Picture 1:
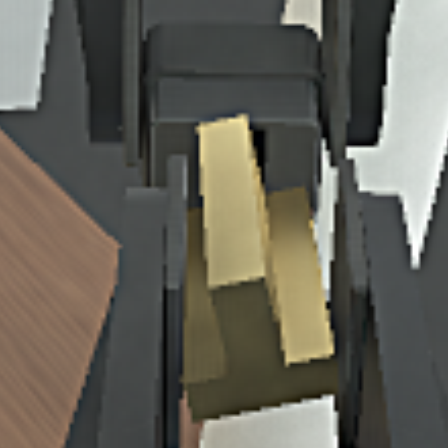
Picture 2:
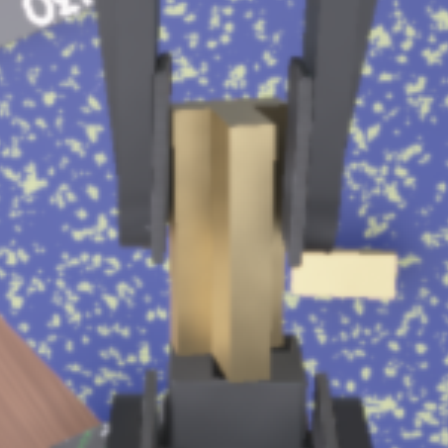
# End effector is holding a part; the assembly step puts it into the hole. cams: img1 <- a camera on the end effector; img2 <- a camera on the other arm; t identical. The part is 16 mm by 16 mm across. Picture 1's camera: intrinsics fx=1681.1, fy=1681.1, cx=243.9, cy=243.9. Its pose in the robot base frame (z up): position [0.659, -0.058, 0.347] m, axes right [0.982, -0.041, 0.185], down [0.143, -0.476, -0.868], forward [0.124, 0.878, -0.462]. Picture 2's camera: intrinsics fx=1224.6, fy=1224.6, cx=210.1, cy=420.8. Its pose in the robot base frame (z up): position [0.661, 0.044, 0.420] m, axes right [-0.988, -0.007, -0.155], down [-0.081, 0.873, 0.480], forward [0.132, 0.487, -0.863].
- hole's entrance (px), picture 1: (234, 192)
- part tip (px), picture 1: (235, 178)
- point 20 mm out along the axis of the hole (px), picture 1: (238, 284)
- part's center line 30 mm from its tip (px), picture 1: (249, 314)
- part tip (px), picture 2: (235, 358)
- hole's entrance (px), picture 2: (236, 356)
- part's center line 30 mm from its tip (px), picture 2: (236, 156)
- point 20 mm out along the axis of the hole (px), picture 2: (240, 225)
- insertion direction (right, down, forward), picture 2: [-0.02, 0.91, 0.42]
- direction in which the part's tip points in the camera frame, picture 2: [0.01, 0.89, 0.45]
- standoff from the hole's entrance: 0 mm
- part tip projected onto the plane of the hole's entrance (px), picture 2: (235, 361)
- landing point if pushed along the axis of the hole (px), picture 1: (235, 176)

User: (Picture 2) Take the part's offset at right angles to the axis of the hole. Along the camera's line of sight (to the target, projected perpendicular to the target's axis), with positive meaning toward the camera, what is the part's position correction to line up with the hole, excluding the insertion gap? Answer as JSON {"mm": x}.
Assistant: {"mm": -2}

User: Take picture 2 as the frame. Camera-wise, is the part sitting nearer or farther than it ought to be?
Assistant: nearer

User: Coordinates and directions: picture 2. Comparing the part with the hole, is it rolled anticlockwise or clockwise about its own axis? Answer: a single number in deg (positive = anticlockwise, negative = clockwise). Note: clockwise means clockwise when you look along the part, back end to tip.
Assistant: 13

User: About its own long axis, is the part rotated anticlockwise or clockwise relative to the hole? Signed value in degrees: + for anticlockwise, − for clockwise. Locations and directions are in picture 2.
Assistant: 13

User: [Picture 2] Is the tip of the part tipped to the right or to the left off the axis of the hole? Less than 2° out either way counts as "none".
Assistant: none

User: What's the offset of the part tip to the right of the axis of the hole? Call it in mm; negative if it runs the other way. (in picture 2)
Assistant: 0

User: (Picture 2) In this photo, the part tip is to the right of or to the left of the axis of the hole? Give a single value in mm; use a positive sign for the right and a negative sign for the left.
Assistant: 0

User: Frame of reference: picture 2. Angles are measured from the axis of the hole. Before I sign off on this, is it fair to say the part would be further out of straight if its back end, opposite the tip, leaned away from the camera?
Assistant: No

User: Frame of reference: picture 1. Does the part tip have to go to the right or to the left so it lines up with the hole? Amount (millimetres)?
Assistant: 0 mm

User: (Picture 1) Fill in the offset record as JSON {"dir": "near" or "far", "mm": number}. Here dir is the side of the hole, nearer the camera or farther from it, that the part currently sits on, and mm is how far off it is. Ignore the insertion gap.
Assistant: {"dir": "near", "mm": 2}

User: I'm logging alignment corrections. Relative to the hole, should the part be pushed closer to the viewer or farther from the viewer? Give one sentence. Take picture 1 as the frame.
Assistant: It should be pushed farther from the viewer.

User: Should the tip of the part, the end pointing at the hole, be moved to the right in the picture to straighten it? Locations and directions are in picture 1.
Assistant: Yes

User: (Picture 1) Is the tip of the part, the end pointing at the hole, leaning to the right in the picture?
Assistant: No
